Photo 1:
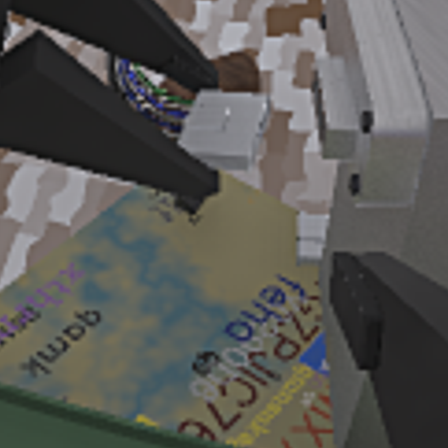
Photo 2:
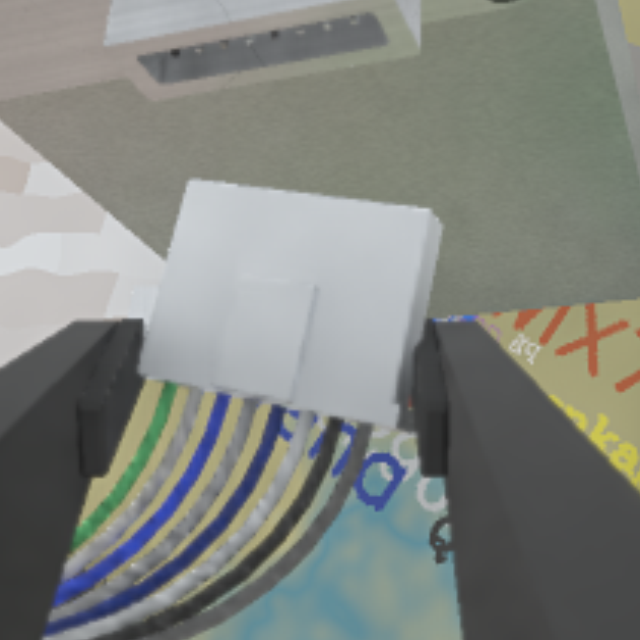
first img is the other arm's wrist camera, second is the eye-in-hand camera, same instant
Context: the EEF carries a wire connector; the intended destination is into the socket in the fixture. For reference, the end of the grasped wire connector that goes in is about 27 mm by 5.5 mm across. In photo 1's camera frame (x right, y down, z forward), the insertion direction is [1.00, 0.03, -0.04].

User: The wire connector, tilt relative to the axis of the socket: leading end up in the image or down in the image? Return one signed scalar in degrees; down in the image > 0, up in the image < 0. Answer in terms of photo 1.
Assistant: 2
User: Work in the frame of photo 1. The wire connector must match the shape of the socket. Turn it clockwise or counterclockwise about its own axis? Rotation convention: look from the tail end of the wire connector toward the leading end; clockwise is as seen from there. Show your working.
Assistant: Across its leading end, its midline runs from [260, 124] to [261, 139]
Matched to the socket, that would run from [260, 123] to [261, 139]
So it's rolled about 2° clockwise
Final answer: counterclockwise
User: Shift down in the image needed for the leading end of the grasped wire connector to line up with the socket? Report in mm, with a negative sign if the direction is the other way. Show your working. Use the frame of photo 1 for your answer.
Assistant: Leading end at [261, 131], socket at [318, 106]
Gap along the axis ≈ 15.6 mm
Pushed straight in, it lands at [317, 133]
Its miss has a component of 27.6 px down in the image
Scale that way ≈ 3.66 px/mm
Offset = 27.6 / 3.66 = 7.5 mm
Final answer: -7.5
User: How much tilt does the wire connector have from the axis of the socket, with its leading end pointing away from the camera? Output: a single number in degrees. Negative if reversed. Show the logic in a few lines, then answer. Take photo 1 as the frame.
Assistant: If it were straight, the wire connector would be seen about 85° from end-on
It's seen about 102° from end-on
Its tail end leans 102 - 85 = 17° farther from the camera, so its leading end points closer to the camera
Final answer: -17
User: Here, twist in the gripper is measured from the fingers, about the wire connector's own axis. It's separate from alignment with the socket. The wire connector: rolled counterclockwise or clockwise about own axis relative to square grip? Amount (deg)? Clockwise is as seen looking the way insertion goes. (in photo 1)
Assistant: counterclockwise, 19°
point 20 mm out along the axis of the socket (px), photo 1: [246, 103]
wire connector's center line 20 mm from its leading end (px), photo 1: [190, 126]
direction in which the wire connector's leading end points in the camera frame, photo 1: [0.94, 0.06, -0.32]
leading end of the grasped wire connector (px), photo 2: [312, 200]
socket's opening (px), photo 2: [260, 50]
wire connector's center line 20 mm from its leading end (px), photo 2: [266, 397]
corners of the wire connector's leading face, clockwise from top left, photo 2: [187, 177], [431, 208], [444, 224], [209, 193]
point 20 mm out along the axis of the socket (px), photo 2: [246, 219]
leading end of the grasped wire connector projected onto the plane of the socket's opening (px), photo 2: [319, 74]
